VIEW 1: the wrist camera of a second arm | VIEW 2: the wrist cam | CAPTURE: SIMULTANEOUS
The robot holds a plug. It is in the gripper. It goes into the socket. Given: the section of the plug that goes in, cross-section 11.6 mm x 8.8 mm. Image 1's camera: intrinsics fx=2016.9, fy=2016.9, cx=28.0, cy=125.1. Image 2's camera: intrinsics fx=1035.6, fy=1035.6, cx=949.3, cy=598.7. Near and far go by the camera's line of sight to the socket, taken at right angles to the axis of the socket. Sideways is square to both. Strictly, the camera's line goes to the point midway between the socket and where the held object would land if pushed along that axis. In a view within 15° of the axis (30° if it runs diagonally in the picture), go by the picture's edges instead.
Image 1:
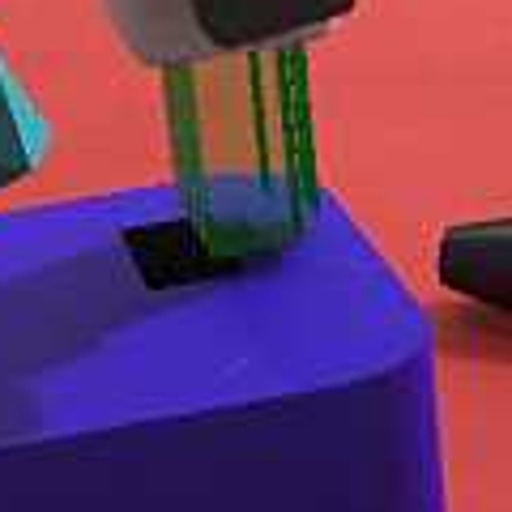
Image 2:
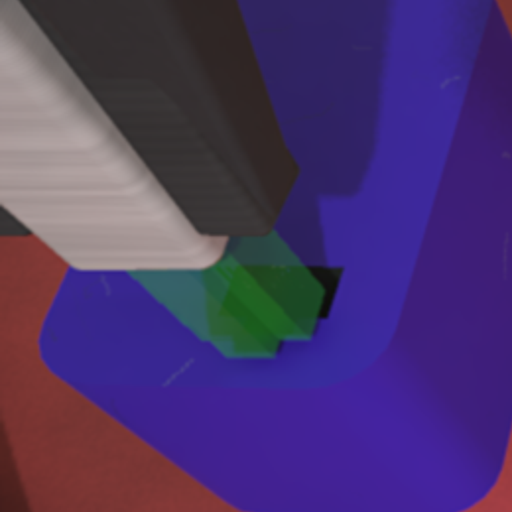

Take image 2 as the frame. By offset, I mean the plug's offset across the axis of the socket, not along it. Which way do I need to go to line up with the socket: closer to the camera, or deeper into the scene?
Deeper into the scene.
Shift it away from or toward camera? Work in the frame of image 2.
Away
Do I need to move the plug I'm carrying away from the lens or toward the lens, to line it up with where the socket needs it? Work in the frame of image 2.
I need to move it away from the lens.
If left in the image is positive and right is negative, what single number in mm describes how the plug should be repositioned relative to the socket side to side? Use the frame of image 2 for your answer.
-3.1 mm
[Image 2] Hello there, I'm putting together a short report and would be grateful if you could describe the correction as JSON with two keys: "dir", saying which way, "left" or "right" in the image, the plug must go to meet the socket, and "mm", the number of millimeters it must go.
{"dir": "right", "mm": 3.1}
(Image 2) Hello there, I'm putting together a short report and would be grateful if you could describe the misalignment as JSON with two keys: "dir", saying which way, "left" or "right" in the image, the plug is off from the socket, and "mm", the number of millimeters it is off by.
{"dir": "left", "mm": 3.1}
